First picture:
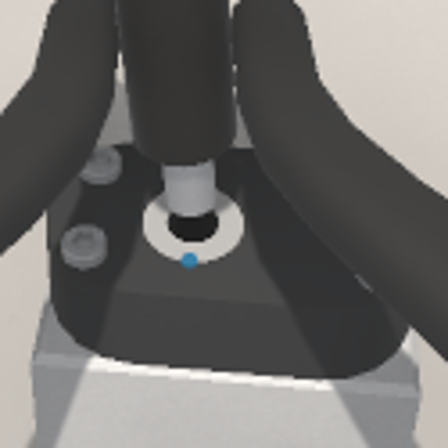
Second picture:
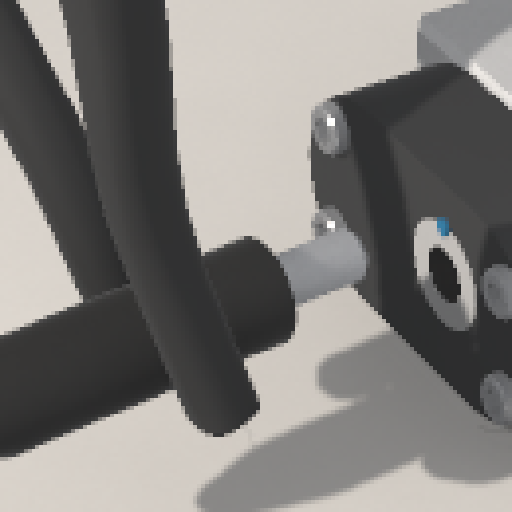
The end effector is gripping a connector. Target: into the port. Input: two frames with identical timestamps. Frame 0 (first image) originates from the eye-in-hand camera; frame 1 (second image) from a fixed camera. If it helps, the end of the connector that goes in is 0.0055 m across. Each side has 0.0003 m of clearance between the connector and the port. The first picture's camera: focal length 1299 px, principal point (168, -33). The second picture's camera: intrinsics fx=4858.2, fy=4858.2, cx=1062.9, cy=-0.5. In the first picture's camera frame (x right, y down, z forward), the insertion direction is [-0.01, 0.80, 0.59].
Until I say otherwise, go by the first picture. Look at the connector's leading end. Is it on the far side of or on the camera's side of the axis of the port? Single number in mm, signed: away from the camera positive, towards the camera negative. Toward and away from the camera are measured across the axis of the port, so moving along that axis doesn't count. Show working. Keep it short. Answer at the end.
The first picture: tip at (192, 203), port at (193, 223)
The second picture: tip at (356, 251), port at (444, 274)
Let g be the gap along the axis, d the offset away from the first picture's camera, and s the offset to the right in the first picture
s ≈ -0.2 mm
In the first picture it looks 2.1 mm out along the axis: 0.68 g + 0.74 d = 2.1
In the second picture it looks -5.0 mm across the axis (down is positive): 0.8 d - 0.59 s = -5.0
Solving: g = 10.1 mm, d = -6.4 mm
So: -6.4
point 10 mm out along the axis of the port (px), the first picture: (195, 161)
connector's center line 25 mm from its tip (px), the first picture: (174, 23)
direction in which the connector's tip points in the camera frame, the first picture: [0.08, 0.81, 0.59]
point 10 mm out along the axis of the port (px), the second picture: (358, 304)
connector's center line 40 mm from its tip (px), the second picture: (7, 396)
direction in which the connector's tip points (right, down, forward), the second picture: [0.74, -0.31, 0.60]
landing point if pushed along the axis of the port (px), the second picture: (444, 221)
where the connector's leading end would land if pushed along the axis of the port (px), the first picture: (190, 265)
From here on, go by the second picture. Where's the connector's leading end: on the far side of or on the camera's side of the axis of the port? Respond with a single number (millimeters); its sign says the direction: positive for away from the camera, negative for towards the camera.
-3.9
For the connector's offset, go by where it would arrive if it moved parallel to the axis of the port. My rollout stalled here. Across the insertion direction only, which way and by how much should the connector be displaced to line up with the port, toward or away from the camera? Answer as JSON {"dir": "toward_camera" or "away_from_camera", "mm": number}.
{"dir": "away_from_camera", "mm": 3.9}
